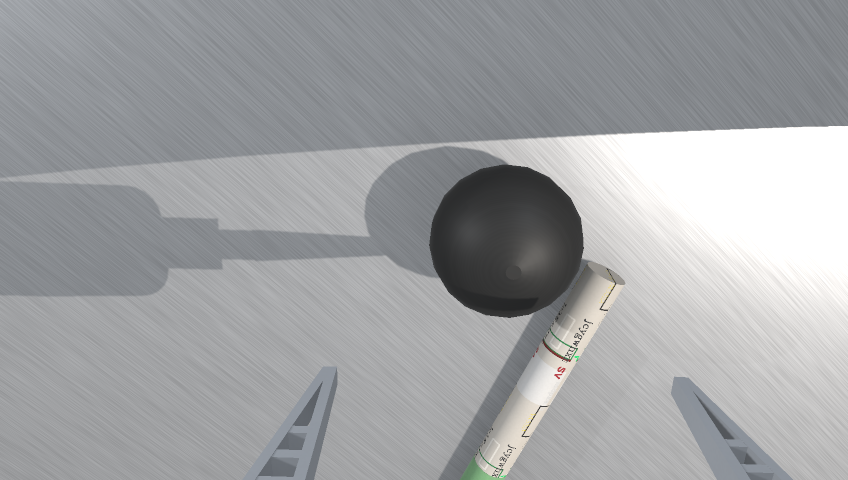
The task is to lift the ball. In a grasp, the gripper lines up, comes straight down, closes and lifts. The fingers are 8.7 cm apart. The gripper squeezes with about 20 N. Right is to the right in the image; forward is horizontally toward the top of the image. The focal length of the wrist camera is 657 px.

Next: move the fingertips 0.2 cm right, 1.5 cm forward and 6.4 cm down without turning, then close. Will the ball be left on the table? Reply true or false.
false

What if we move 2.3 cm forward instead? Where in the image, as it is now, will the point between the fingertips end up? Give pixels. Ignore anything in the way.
(508, 300)

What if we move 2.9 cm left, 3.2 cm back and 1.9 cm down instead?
(397, 434)

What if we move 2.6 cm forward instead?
(509, 288)

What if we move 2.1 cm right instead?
(586, 381)

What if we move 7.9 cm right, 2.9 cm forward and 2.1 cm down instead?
(793, 247)

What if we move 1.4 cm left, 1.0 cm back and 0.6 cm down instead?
(450, 397)

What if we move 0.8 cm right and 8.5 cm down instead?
(506, 254)
